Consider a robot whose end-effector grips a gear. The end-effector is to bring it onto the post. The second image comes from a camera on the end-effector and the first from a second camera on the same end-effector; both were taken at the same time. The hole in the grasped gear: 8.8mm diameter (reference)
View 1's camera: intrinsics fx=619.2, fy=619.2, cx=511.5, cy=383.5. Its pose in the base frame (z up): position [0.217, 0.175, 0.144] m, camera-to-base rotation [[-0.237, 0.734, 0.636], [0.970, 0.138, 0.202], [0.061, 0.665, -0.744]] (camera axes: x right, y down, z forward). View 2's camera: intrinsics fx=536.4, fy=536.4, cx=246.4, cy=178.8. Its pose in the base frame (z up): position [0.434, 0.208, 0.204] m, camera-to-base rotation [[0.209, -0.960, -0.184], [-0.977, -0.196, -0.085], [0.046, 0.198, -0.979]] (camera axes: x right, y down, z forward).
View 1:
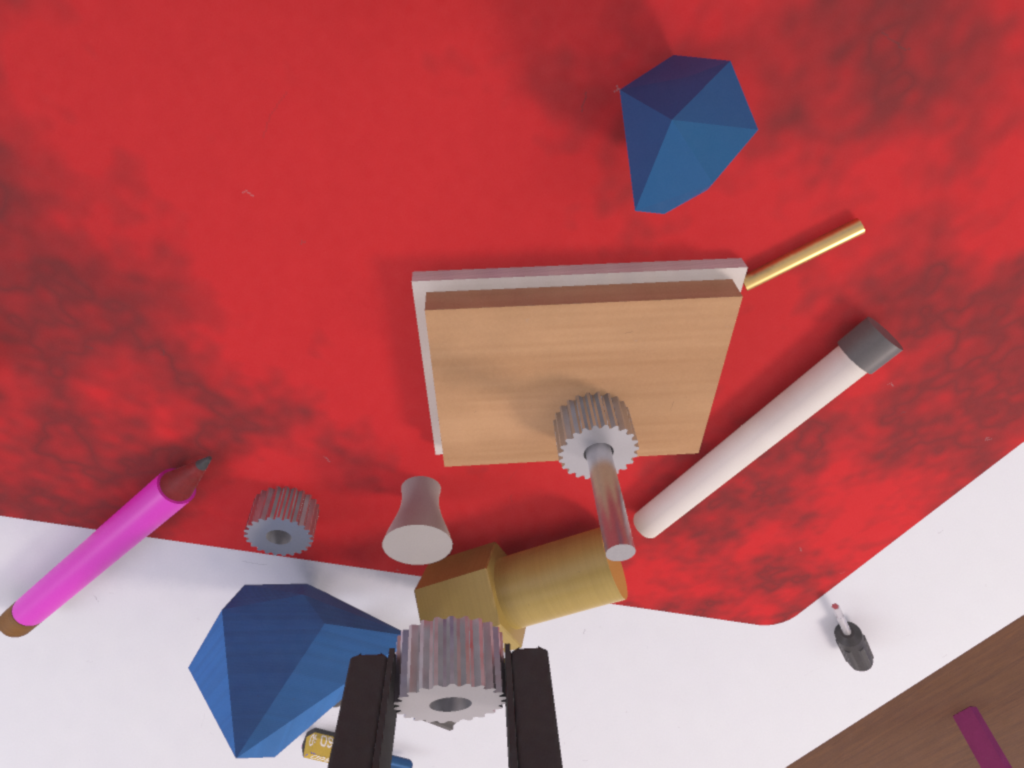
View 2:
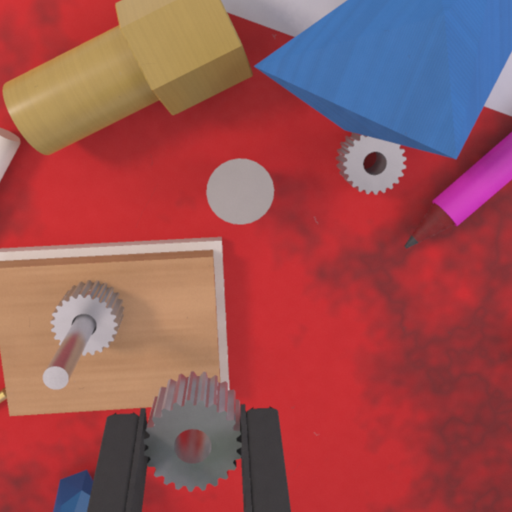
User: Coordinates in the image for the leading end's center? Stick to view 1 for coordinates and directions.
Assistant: (450, 639)

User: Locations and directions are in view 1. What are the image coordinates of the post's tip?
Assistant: (620, 552)

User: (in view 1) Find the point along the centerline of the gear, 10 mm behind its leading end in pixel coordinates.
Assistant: (450, 686)

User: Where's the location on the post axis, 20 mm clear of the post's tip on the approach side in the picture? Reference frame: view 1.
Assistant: (637, 630)

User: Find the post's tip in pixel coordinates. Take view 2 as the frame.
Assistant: (55, 378)

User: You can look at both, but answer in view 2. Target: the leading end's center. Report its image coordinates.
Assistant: (196, 413)

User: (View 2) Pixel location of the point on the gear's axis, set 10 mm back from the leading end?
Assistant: (193, 437)

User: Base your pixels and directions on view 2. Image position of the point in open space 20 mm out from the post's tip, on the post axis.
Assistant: (31, 422)

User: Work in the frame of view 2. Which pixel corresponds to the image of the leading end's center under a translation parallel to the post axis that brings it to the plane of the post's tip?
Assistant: (199, 371)

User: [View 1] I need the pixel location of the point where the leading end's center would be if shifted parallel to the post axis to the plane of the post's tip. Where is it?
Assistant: (451, 561)

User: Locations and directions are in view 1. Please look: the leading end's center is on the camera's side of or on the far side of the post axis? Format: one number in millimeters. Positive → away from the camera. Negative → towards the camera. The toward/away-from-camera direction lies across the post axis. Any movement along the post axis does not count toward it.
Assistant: -3.8

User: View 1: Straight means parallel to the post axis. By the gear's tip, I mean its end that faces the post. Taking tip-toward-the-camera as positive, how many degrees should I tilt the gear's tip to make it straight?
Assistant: -4 degrees

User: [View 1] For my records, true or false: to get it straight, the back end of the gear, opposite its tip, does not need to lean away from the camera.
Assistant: True

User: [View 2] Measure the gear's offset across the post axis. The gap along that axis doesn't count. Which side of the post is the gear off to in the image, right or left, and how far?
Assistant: Right, 39.5 mm

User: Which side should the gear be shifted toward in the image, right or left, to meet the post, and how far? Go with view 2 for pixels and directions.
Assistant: Left, 39.5 mm

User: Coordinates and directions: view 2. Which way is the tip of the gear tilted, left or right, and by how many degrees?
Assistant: Right, 2 degrees
